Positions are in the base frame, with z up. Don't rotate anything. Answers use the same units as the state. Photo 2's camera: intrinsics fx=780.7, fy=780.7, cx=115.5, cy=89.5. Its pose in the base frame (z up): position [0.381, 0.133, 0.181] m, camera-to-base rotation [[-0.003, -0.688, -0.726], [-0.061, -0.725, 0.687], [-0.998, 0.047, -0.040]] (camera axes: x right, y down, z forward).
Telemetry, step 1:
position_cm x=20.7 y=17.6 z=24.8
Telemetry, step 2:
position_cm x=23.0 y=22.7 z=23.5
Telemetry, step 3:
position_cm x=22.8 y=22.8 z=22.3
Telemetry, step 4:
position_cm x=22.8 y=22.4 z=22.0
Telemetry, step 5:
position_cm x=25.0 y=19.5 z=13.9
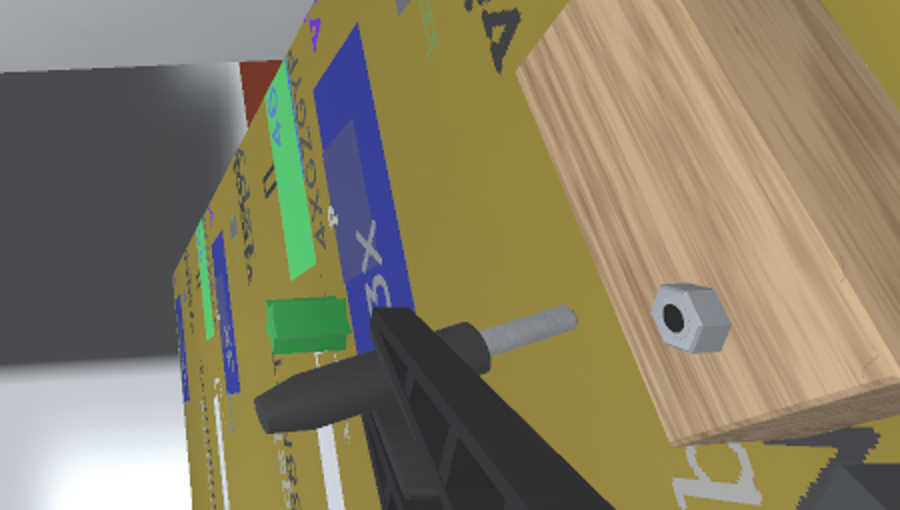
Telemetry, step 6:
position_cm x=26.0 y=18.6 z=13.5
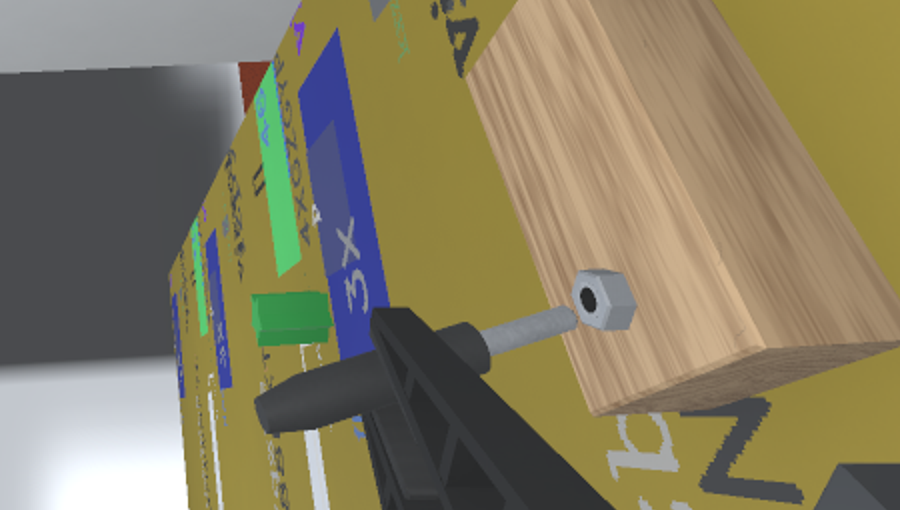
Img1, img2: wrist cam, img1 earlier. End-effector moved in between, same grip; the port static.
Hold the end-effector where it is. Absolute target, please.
x=26.0 y=18.6 z=13.5
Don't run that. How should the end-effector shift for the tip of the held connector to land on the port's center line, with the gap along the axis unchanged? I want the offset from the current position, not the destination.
x=-0.1 y=0.3 z=0.0
